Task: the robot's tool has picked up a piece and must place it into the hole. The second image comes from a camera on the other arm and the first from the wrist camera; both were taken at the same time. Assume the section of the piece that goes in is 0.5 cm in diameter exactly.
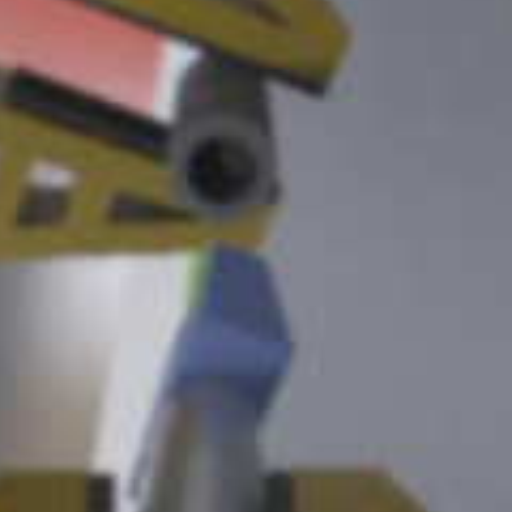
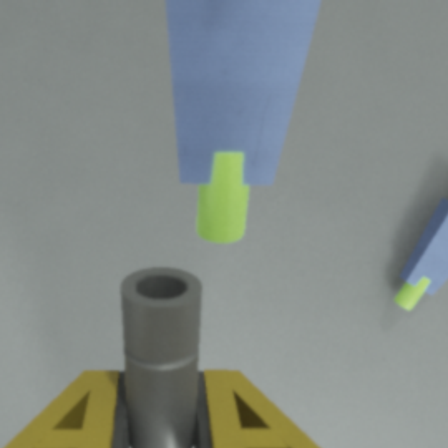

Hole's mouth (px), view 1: (222, 171)
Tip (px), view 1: (220, 273)
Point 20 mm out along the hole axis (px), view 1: (222, 258)
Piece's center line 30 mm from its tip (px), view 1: (206, 450)
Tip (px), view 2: (219, 232)
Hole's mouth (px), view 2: (161, 286)
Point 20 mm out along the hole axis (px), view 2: (160, 77)
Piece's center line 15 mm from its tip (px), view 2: (233, 73)
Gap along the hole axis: 5 mm
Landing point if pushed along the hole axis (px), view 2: (217, 275)
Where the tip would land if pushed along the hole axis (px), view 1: (220, 251)

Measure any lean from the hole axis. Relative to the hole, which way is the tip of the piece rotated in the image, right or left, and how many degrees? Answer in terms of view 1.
Right, 2 degrees

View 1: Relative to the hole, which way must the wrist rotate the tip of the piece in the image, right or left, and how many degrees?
Left, 2 degrees

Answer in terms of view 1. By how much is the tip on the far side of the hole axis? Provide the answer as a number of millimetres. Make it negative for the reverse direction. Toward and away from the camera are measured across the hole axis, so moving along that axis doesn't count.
7

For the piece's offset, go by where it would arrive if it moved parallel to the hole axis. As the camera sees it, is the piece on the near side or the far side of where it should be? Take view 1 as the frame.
the far side
